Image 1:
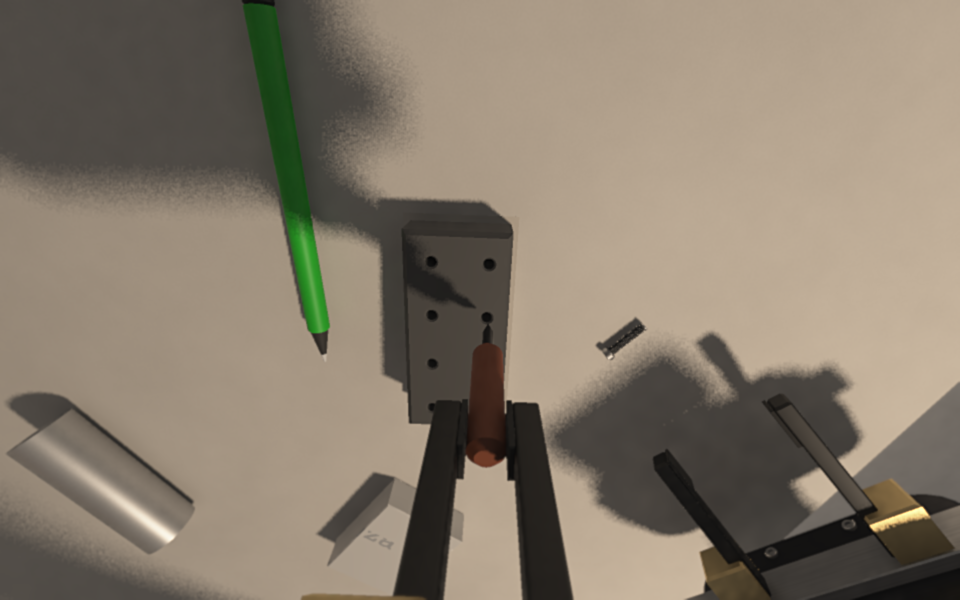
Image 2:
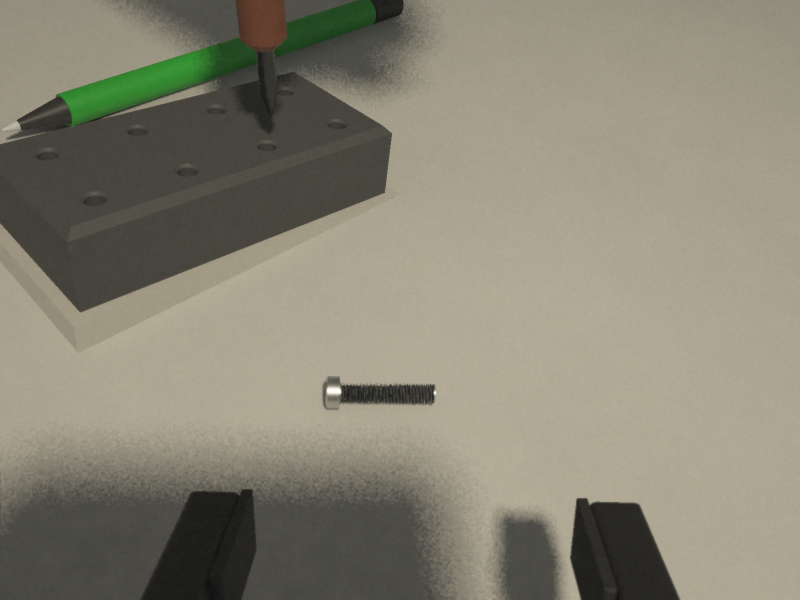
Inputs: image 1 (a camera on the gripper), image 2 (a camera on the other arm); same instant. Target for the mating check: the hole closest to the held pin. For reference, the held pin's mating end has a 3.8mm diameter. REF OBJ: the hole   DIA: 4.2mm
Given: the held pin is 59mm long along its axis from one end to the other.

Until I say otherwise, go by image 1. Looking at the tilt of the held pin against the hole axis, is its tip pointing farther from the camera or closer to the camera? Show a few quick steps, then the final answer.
If it were straight, the held pin would be seen about 24° from end-on
It's seen about 32° from end-on
Its tail end leans 32 - 24 = 8° farther from the camera, so its tip points closer to the camera
Final answer: Closer
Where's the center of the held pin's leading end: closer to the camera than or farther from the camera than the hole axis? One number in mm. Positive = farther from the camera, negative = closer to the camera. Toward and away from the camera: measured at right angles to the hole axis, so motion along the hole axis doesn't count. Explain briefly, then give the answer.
Image 1: tip at [488, 324], hole at [486, 317]
Image 2: tip at [271, 116], hole at [267, 145]
Let g be the gap along the axis, d the offset away from image 1's camera, and s the offset to the right in image 1
s ≈ 0.6 mm
In image 1 it looks 2.4 mm out along the axis: 0.4 g + 0.92 d = 2.4
In image 2 it looks 6.3 mm out along the axis: 0.88 g - 0.29 d - 0.38 s = 6.3
Solving: g = 7.2 mm, d = -0.5 mm
Final answer: -0.5
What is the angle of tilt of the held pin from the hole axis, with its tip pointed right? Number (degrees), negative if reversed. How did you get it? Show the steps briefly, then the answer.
Tip at [488, 324]
50 mm back along its center line: [486, 430]
If it were straight, that would be at [486, 410]
The difference has a component of 1.1 px right
At about 4.1 px/mm, that's 1.1 / 4.1 = 0.3 mm
Its tail end leans asin(0.3 / 50) = 0° that way
Final answer: 0
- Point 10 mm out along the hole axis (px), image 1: [486, 329]
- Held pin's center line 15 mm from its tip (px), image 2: [265, 53]
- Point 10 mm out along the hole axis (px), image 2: [267, 104]
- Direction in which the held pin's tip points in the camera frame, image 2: [-0.03, 0.72, 0.70]
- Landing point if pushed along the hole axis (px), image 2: [270, 145]
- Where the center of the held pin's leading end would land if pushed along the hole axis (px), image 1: [488, 316]
